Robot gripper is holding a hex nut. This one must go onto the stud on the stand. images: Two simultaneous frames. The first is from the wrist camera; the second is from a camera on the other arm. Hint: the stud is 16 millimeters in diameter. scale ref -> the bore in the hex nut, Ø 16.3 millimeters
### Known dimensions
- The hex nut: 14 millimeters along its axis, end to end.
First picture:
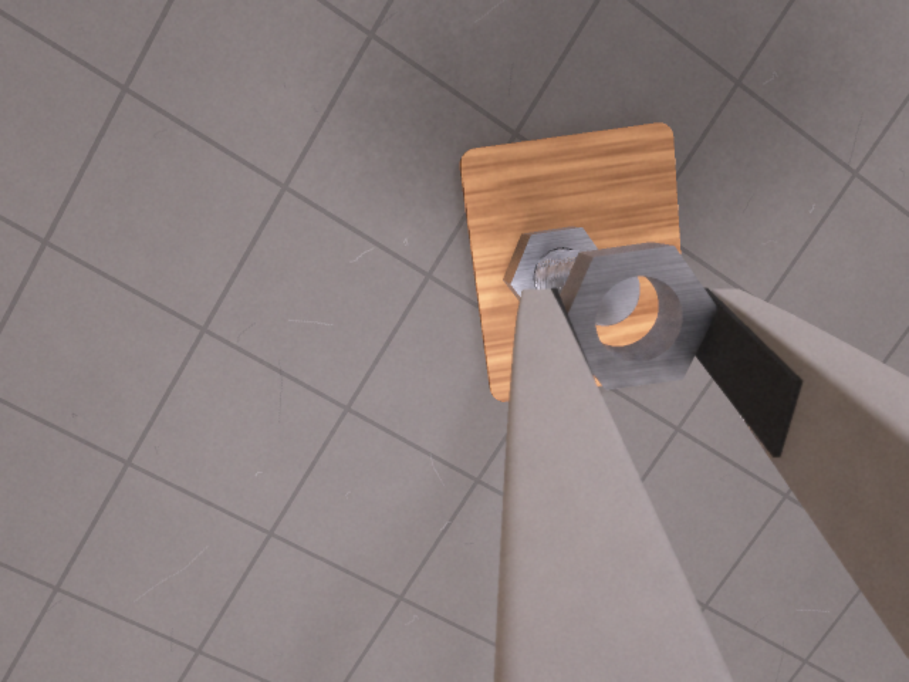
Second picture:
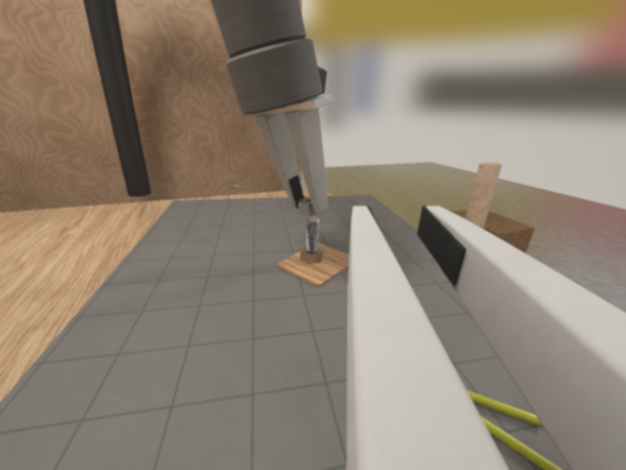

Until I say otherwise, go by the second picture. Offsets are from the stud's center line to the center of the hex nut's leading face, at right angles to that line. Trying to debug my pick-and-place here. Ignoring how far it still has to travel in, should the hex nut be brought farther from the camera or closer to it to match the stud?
Farther

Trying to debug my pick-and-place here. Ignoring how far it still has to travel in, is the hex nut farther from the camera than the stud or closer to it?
Closer

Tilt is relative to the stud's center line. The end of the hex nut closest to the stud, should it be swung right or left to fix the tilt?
It should be swung left.

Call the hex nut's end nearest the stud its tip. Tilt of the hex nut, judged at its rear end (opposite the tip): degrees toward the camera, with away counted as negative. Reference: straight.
-4°

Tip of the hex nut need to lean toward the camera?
No

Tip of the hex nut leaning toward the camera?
Yes

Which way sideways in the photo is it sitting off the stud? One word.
left

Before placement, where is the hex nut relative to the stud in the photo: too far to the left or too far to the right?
It's too far to the left.

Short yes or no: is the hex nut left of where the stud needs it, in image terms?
Yes
